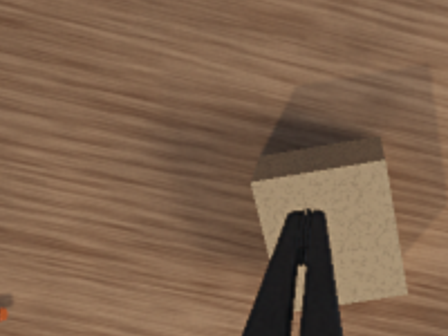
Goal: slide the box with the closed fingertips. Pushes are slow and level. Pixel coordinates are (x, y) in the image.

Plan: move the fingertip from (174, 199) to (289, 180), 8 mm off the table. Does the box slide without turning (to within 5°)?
No

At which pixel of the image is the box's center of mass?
(332, 224)

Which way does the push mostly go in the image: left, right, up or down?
right
